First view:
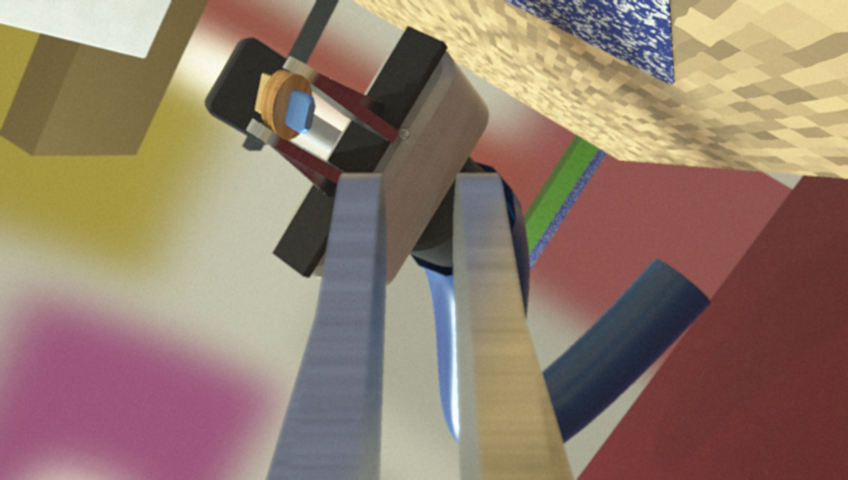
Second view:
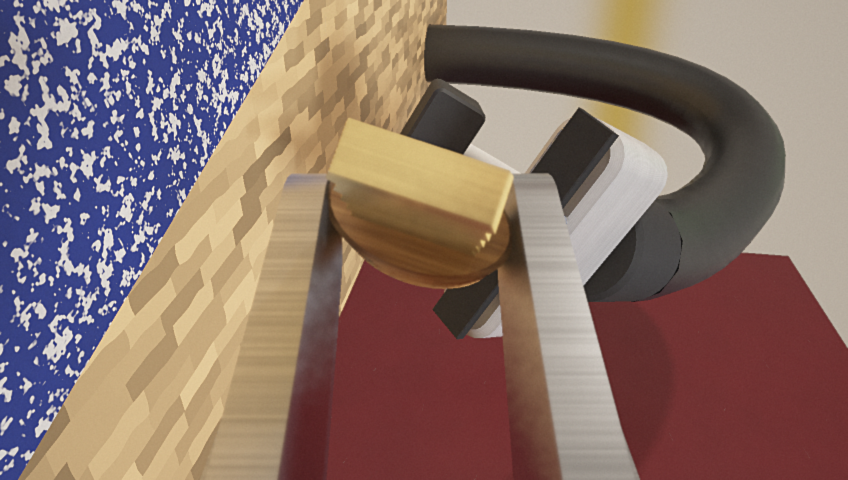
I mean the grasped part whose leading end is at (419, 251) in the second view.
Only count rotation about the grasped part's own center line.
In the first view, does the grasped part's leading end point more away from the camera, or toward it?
Toward
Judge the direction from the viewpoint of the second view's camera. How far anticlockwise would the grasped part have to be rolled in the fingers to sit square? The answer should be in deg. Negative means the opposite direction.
19
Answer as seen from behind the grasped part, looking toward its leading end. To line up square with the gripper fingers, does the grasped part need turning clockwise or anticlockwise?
Anticlockwise
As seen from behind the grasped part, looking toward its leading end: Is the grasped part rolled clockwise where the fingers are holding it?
Yes
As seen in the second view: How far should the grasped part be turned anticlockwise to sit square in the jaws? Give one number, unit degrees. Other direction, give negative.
19
